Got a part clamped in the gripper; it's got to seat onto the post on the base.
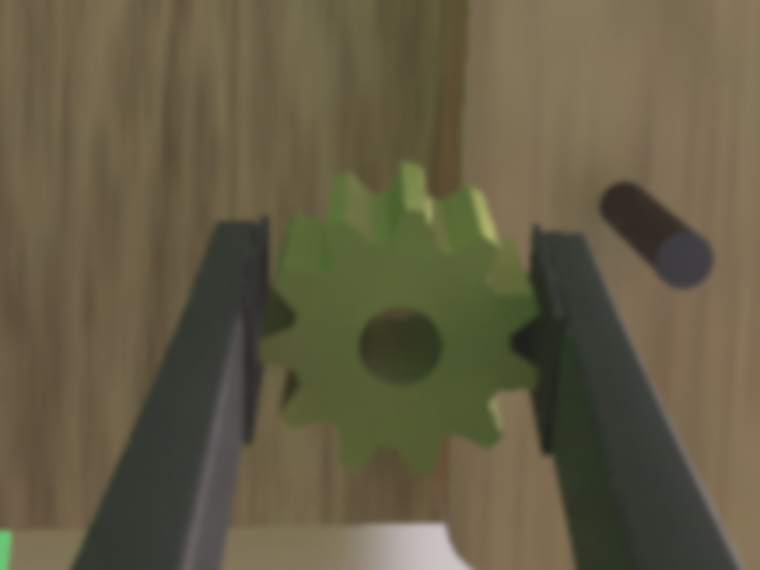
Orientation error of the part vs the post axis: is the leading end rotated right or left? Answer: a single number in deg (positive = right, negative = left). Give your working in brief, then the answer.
Leading end at [396, 283]
10 mm back along its center line: [399, 321]
If it were straight, that would be at [408, 317]
The difference has a component of 9.1 px left
At about 9.97 px/mm, that's 9.1 / 9.97 = 0.9 mm
Its tail end leans asin(0.9 / 10) = 5° that way, so its leading end points right
Final answer: 5
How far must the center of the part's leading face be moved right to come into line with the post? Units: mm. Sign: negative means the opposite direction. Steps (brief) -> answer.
Leading end at [396, 283], post at [685, 260]
Gap along the axis ≈ 5.8 mm
Pushed straight on, it lands at [391, 265]
Its miss has a component of 294.0 px left
Scale that way ≈ 8.6 px/mm
Offset = 294.0 / 8.6 = 34.2 mm
Final answer: 34.2
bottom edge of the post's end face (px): [684, 289]
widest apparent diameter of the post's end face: 60 px
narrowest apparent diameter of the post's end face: 56 px
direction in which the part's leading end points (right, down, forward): [0.01, -0.15, 0.99]
